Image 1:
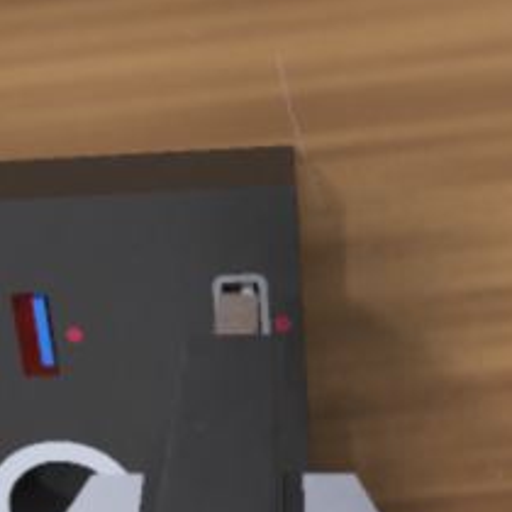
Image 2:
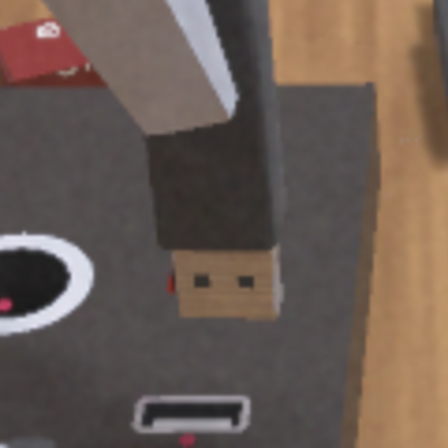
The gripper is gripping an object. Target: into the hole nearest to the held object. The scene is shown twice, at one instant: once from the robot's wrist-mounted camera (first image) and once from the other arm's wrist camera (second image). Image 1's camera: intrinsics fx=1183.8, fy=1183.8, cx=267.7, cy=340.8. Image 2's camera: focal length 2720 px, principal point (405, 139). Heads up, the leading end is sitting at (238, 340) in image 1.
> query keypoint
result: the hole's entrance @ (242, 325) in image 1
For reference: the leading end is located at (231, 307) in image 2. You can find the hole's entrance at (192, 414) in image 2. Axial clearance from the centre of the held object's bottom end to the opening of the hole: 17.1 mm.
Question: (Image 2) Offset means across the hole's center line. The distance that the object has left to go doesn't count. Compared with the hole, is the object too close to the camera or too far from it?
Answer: Too close
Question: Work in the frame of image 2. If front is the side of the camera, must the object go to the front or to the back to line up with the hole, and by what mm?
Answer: To the back, 1.6 mm.
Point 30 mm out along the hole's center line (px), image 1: (233, 446)
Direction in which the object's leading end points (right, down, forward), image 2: [0.05, 0.83, 0.56]
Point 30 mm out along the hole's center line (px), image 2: (169, 219)
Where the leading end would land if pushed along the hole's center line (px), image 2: (242, 416)
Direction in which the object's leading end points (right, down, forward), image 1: [0.01, -0.45, 0.89]
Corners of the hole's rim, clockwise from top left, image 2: (145, 402), (243, 401), (239, 426), (140, 427)
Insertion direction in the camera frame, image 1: [0.01, -0.45, 0.89]
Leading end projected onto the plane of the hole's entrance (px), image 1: (243, 280)
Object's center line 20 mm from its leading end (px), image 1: (231, 429)
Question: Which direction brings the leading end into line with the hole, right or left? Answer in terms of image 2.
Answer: Left
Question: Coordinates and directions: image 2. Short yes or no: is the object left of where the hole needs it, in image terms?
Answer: No
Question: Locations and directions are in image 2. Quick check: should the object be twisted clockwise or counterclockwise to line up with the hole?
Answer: counterclockwise
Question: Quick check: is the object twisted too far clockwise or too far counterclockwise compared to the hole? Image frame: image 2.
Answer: clockwise
